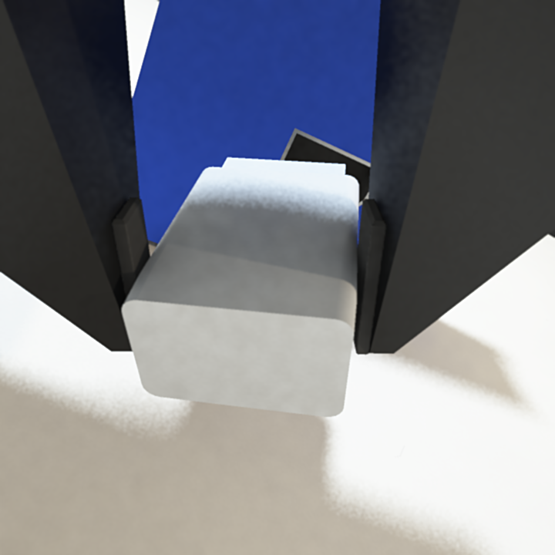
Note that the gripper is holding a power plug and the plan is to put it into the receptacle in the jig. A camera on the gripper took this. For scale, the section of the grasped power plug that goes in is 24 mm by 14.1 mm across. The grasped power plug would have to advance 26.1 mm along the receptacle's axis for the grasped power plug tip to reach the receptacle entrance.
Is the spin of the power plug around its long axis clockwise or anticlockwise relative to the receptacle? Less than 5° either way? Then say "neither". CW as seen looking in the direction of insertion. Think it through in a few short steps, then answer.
Across its tip, its midline runs from (229, 188) to (342, 195)
Matched to the receptacle, that would run from (233, 167) to (335, 215)
So it's rolled about 24° anticlockwise
Answer: Anticlockwise
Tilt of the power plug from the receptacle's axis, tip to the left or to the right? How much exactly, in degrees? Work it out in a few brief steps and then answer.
Tip at (285, 191)
30 mm back along its center line: (261, 278)
If it were straight, that would be at (287, 263)
The difference has a component of 29.0 px to the left
At about 6.25 px/mm, that's 29.0 / 6.25 = 4.6 mm
Its back end leans asin(4.6 / 30) = 9° that way, so its tip points to the right
Answer: 9° right
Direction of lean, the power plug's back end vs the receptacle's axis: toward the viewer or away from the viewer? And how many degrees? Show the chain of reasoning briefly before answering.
Tip at (285, 191)
30 mm back along its center line: (261, 278)
If it were straight, that would be at (287, 263)
The difference has a component of 12.7 px away from the viewer
At about 5.41 px/mm, that's 12.7 / 5.41 = 2.3 mm
Its back end leans asin(2.3 / 30) = 4° that way, so its tip points toward the viewer
Answer: 4° away
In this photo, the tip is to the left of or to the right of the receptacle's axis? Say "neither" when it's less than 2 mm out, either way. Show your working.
Tip at (285, 191), receptacle at (326, 177)
Gap along the axis ≈ 26.1 mm
Pushed straight in, it lands at (284, 153)
Its miss has a component of 38.2 px to the left
Scale that way ≈ 3.85 px/mm
Offset = 38.2 / 3.85 = 9.9 mm
Answer: Left
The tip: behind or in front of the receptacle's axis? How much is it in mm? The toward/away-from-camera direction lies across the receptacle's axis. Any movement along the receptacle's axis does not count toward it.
8.0 mm in front
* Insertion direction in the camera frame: [0.00, -0.53, 0.85]
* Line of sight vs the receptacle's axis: 21°
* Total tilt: 10°
